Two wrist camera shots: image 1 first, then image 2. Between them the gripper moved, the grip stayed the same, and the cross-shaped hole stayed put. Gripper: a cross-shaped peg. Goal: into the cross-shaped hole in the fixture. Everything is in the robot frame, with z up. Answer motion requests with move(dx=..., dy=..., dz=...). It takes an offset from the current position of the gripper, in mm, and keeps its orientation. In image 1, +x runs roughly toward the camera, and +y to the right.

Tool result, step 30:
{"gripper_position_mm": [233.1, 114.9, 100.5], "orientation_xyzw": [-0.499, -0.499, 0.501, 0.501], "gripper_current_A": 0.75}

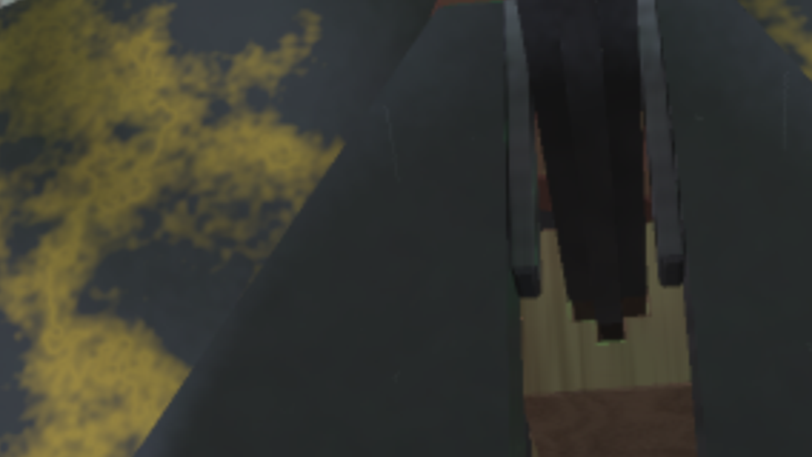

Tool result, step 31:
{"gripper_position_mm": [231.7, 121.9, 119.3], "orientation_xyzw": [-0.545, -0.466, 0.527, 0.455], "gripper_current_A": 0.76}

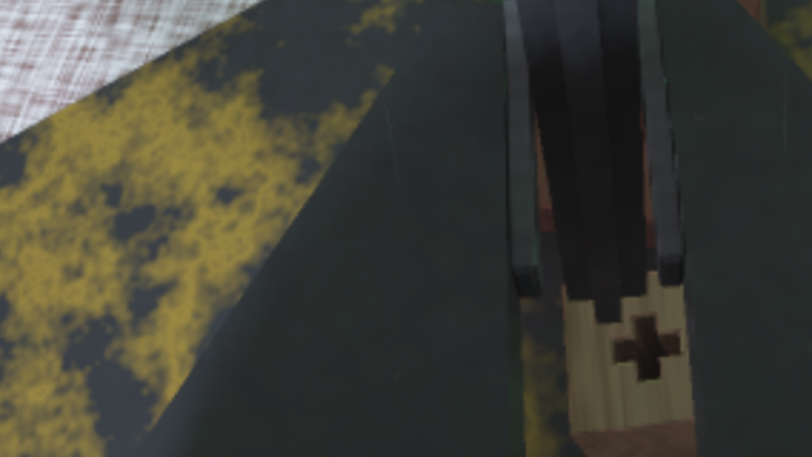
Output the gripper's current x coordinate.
231.7 mm
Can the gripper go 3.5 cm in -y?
move(dx=0.0, dy=-35.0, dz=0.0)
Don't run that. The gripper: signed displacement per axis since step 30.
[-1.4, 7.0, 18.8]
